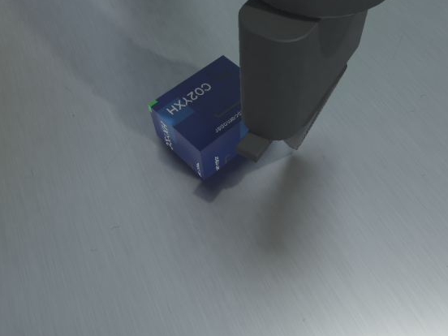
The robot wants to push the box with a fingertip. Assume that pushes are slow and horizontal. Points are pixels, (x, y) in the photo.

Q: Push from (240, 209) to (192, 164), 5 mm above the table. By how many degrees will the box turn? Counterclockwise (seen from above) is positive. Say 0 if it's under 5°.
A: -24
